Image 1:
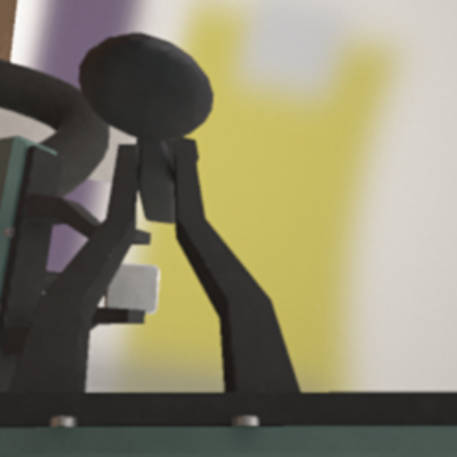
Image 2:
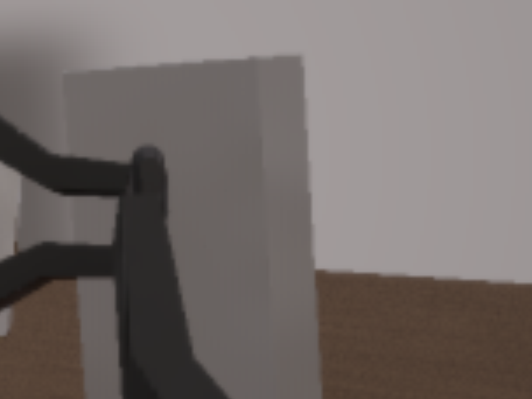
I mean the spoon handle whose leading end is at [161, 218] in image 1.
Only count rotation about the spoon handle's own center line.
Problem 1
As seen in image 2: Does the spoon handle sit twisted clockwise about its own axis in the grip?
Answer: no
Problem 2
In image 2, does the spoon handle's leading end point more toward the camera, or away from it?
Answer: toward
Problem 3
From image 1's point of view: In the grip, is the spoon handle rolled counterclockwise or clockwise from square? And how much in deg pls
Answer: clockwise, 8°
